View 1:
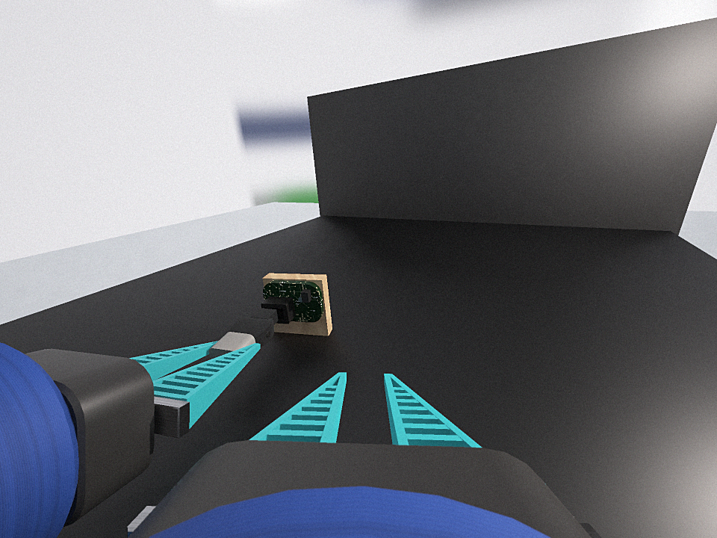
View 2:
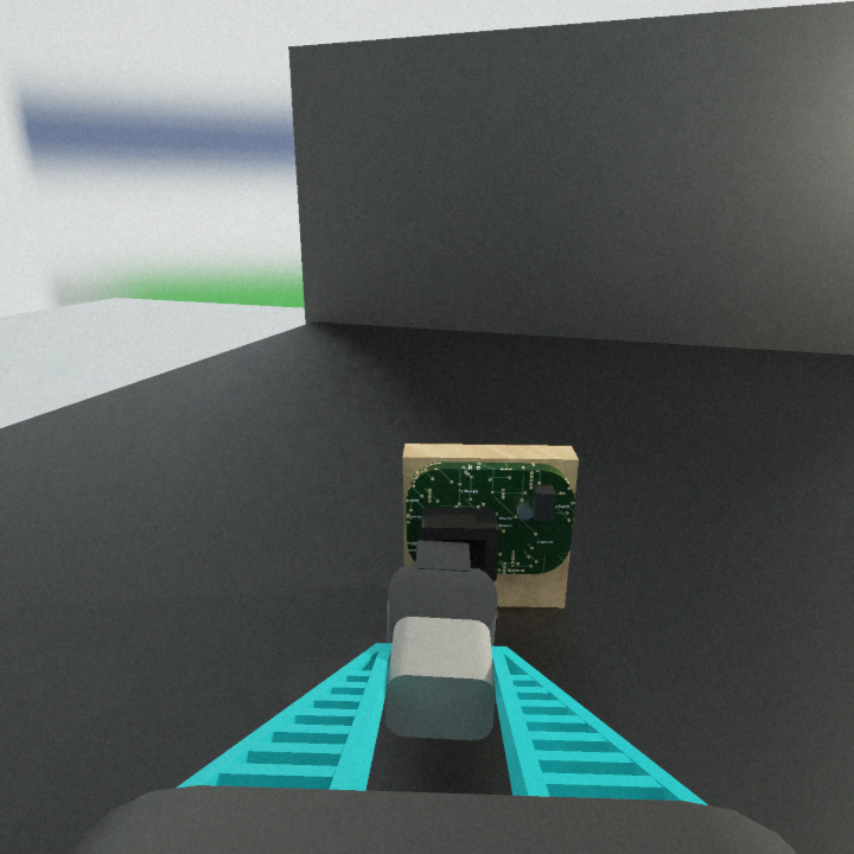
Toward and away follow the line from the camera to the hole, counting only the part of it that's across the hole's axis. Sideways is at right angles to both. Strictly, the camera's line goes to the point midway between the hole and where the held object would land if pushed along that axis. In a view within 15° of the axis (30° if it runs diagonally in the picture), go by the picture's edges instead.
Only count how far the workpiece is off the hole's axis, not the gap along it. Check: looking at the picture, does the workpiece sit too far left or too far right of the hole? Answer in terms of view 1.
Too far left
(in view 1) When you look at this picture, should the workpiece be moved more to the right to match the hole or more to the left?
right
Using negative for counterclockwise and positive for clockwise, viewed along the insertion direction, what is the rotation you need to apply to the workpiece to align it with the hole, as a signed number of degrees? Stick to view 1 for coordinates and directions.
-2°
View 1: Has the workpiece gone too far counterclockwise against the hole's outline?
No
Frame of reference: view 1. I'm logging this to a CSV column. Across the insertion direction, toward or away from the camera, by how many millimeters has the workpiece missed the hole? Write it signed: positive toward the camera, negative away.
-4.2
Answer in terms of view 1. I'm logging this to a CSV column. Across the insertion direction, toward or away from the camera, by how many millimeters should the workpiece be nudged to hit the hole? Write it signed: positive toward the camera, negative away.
4.2
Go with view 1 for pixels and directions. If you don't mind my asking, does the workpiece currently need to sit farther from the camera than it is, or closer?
closer
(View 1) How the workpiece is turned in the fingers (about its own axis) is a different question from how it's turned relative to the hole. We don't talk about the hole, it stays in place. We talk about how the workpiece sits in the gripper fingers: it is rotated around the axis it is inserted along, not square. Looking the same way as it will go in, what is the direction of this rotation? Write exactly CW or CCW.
CW
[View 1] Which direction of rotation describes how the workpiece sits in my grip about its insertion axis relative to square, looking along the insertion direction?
Clockwise
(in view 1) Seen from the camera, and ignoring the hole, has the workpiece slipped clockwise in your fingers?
Yes
